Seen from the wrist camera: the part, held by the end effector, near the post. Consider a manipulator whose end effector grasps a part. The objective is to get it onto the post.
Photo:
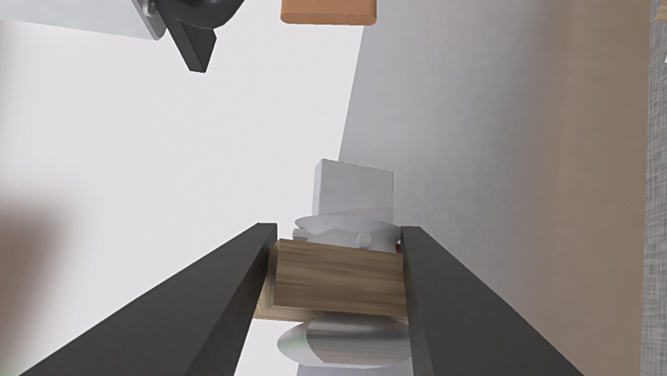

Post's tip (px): (328, 19)
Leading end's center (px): (354, 168)
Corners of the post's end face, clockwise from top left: (279, 12), (375, 14), (375, 25), (282, 23)
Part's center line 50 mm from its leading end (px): (348, 320)
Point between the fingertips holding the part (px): (339, 232)
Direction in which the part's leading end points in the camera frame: [0.02, -0.92, 0.40]
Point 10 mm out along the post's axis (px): (326, 56)
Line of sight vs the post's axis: 52°
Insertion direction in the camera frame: [0.01, -0.92, 0.39]
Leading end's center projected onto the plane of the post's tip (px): (355, 148)
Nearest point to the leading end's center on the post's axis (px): (327, 47)
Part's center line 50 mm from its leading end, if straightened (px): (351, 320)

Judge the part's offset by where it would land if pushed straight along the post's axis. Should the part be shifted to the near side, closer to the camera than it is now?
Yes

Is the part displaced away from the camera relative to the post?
Yes

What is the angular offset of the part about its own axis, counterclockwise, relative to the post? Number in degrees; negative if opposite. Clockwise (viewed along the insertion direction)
-21

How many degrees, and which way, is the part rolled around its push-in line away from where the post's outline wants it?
21° clockwise.

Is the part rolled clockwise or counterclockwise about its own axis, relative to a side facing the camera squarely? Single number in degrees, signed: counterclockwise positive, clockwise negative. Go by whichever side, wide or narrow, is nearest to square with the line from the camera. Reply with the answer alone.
-20

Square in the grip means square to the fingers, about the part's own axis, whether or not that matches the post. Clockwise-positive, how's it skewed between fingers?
+21°

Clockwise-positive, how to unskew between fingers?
-21°

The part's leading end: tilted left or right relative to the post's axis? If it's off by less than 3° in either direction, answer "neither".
neither
